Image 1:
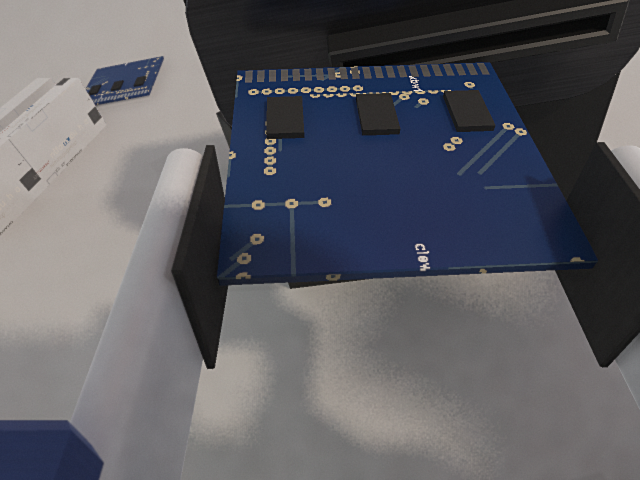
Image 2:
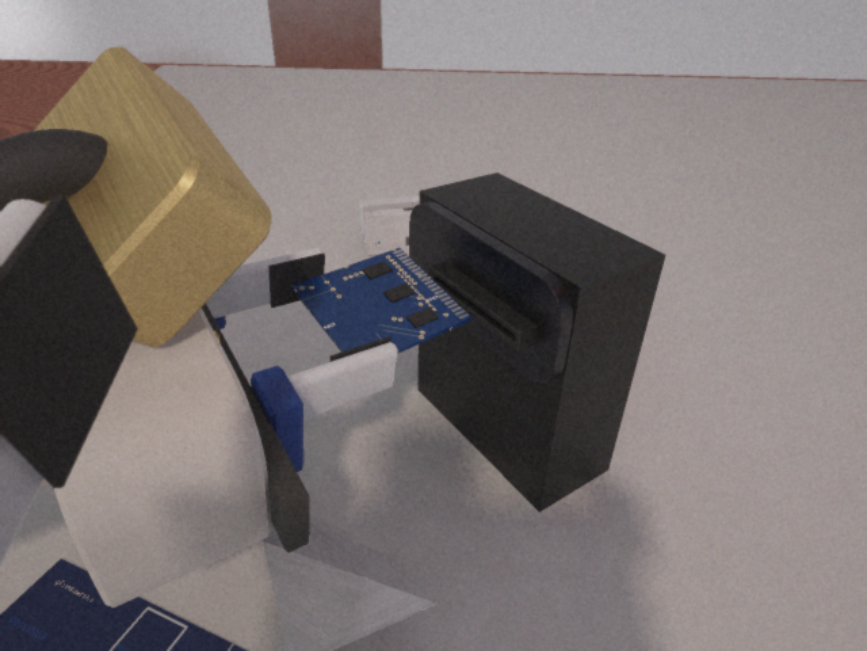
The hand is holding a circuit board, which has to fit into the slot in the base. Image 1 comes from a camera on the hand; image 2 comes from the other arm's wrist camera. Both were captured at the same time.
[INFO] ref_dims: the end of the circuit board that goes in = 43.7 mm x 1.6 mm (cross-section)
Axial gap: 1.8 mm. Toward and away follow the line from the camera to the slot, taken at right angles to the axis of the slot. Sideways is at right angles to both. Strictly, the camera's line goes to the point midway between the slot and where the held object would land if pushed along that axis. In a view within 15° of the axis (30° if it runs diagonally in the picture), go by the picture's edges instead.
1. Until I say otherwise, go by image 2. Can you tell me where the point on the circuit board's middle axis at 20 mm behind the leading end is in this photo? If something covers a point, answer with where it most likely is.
(385, 301)
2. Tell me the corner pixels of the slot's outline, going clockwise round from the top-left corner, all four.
(432, 274), (514, 335), (513, 342), (432, 280)
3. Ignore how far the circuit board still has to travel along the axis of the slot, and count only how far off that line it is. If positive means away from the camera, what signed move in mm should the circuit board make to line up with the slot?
-15 mm
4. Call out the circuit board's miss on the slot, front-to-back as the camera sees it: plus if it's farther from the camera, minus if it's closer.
+15 mm
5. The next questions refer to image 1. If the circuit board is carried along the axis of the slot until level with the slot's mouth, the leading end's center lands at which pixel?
(363, 64)
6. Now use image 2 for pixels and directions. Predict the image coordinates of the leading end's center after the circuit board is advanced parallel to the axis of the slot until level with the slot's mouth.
(438, 280)
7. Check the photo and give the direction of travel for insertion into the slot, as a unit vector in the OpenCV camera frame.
[0.82, -0.31, 0.48]
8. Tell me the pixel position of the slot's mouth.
(470, 305)
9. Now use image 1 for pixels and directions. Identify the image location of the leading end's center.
(364, 70)
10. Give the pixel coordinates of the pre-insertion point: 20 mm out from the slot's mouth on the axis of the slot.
(506, 112)
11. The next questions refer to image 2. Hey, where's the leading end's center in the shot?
(433, 281)
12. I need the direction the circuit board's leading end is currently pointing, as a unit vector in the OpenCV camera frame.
[0.81, -0.36, 0.47]
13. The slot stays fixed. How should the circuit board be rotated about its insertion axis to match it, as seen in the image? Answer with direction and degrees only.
counterclockwise 9.7 degrees
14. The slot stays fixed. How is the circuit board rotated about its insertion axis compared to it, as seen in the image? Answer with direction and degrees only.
clockwise 9.7 degrees
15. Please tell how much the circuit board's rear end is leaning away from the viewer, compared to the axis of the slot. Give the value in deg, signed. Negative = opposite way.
0.7
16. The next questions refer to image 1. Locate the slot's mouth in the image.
(472, 48)
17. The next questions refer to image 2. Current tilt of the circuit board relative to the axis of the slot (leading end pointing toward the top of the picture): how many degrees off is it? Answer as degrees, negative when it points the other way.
3.2
